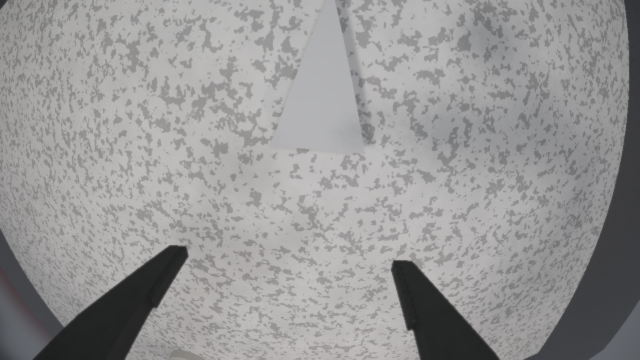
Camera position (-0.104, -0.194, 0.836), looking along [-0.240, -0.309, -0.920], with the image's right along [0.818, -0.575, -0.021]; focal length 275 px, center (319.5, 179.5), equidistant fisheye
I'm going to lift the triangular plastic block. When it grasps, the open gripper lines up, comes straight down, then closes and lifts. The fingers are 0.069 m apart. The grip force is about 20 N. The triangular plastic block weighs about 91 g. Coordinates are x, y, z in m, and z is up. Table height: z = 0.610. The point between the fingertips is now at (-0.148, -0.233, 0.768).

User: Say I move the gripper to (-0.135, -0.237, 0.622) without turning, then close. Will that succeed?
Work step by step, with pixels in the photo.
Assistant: Open fingertips: (282, 134) and (367, 138)
Their height above the table: 0.012 m
Way in: a finger hits the triangular plastic block at (280, 135).
Answer: No
